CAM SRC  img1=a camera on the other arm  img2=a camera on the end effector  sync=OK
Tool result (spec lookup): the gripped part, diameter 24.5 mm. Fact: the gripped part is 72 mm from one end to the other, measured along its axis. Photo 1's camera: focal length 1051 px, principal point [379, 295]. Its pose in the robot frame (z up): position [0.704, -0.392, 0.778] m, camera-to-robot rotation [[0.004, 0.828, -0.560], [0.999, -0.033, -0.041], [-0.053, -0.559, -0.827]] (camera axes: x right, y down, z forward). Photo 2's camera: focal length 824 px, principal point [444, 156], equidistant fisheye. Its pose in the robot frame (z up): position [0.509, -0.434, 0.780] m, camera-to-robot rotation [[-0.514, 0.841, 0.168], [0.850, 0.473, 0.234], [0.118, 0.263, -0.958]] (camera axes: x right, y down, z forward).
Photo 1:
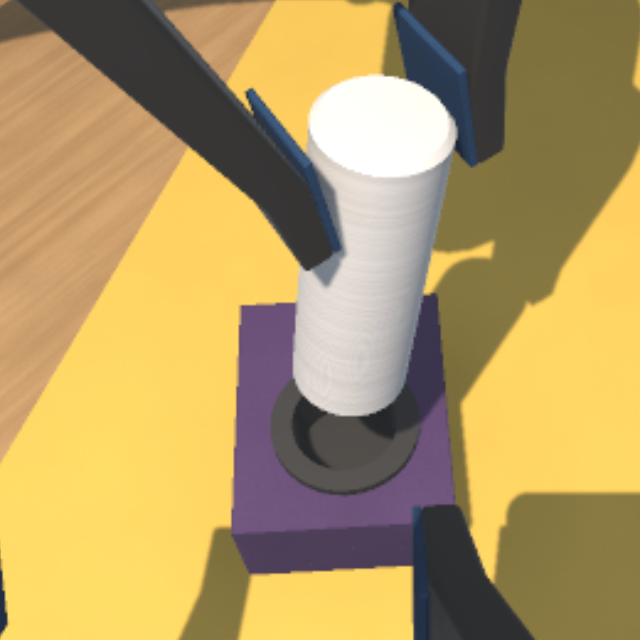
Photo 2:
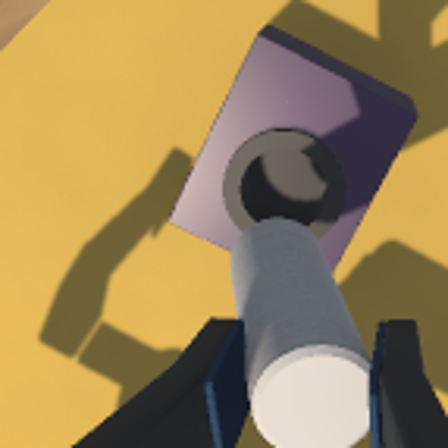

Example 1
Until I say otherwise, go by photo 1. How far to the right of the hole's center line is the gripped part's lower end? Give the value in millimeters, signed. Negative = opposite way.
2.8
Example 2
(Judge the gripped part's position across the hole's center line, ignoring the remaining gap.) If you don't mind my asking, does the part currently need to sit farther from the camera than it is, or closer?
farther
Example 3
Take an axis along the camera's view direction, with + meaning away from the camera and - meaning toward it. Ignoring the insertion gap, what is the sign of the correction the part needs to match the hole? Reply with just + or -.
+
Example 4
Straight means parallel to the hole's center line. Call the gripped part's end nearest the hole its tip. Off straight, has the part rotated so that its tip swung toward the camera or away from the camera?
Toward the camera
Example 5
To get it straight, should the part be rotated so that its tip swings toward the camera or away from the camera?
Away from the camera
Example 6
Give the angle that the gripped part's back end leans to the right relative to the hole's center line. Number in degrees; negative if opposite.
10
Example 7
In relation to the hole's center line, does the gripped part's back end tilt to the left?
No
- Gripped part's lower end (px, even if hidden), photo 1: [349, 371]
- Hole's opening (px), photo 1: [344, 421]
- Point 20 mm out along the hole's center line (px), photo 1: [337, 381]
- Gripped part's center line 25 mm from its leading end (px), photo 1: [359, 299]
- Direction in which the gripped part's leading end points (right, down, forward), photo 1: [-0.10, 0.63, 0.77]
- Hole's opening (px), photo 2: [283, 191]
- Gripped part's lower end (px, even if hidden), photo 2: [276, 260]
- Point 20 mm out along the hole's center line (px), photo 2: [278, 213]
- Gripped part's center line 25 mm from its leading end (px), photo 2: [287, 300]
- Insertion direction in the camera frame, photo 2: [-0.12, -0.26, 0.96]
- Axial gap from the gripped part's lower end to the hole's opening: 35.6 mm
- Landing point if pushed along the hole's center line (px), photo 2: [284, 215]
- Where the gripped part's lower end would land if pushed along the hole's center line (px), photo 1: [360, 444]
